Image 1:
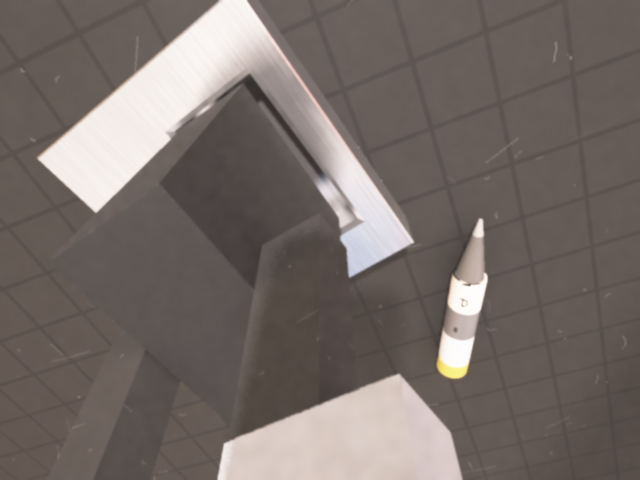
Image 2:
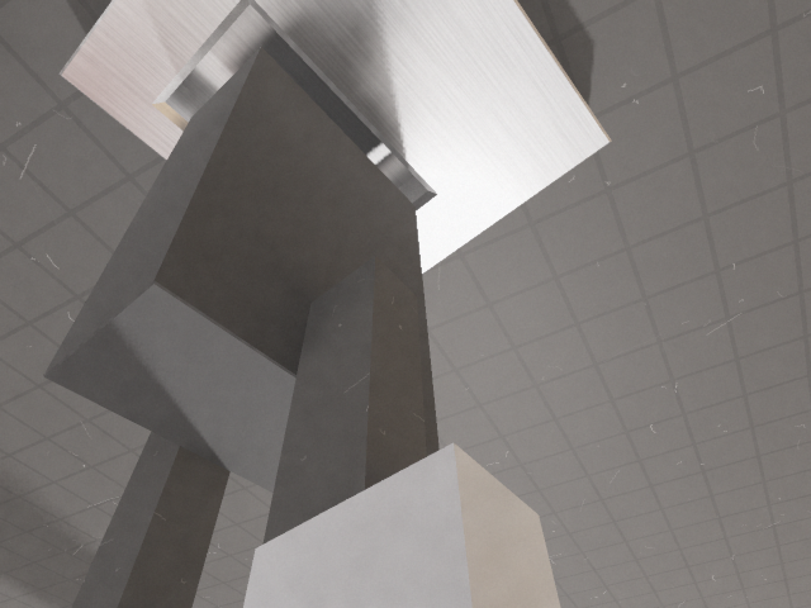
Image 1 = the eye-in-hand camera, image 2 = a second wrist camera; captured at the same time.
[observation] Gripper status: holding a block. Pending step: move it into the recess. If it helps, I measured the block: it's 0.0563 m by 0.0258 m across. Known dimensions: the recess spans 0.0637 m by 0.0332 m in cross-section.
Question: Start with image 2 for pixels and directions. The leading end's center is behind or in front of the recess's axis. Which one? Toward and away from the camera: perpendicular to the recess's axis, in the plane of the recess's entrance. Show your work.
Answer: Image 2: leading end at (310, 164), recess at (303, 152)
Image 1: leading end at (264, 174), recess at (270, 179)
Let g be the gap along the axis, d the offset away from image 2's camera, and s the offset to the right in image 2
s ≈ 2.6 mm
In image 2 it looks 2.6 mm out along the axis: 0.44 g + 0.9 d - 0.02 s = 2.6
In image 1 it looks -0.8 mm out along the axis: 0.42 g - 0.9 d - 0.12 s = -0.8
Solving: g = 2.5 mm, d = 1.7 mm
Answer: behind
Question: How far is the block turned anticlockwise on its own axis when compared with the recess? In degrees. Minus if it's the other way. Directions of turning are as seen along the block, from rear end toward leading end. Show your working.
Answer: Across its leading end, its midline runs from (224, 83) to (380, 231)
Matched to the recess, that would run from (223, 85) to (382, 230)
So it's rolled about 1° clockwise
Answer: -1
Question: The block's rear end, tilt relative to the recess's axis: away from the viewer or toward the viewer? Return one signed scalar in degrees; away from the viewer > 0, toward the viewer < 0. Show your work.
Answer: Leading end at (310, 164)
50 mm back along its center line: (288, 288)
If it were straight, that would be at (286, 280)
The difference has a component of 7.2 px away from the viewer
At about 3.98 px/mm, that's 7.2 / 3.98 = 1.8 mm
Its rear end leans asin(1.8 / 50) = 2° that way, so its leading end points toward the viewer
Answer: 2
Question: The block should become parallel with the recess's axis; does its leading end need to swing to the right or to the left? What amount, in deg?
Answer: right, 1°
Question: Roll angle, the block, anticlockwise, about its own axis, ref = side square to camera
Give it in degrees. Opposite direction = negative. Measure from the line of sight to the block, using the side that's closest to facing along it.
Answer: -35
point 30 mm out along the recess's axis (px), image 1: (259, 220)
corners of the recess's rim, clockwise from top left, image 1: (172, 133), (248, 74), (358, 220), (287, 262)
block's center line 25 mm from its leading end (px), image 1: (254, 205)
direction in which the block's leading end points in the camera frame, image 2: [-0.02, -0.67, 0.74]
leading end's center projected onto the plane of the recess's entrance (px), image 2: (311, 160)
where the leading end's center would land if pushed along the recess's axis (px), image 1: (265, 172)
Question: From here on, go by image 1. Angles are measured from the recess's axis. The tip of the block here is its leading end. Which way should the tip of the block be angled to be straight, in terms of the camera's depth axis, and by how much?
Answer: Toward the camera, 2°
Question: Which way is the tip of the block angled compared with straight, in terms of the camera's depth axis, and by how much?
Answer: Away from the camera, 2°
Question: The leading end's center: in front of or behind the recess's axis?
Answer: in front
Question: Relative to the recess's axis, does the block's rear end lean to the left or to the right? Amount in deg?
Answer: left, 1°
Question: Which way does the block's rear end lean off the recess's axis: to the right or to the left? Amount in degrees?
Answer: left, 1°
